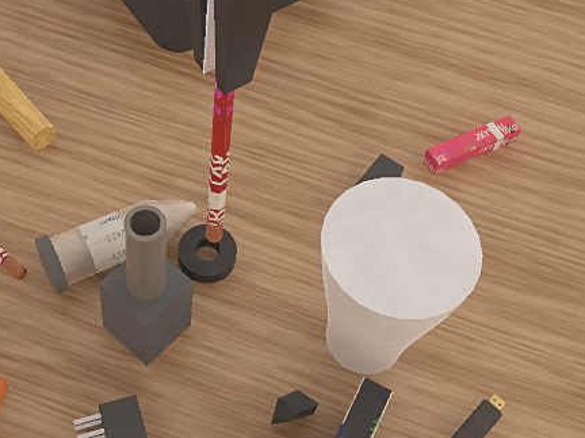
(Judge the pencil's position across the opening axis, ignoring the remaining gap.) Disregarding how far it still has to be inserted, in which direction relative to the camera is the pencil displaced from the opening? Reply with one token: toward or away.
toward
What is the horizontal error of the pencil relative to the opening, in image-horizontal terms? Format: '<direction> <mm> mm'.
right 31.2 mm
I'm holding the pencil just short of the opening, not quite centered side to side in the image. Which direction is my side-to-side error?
Rightward.
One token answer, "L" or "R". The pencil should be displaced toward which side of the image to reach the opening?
L
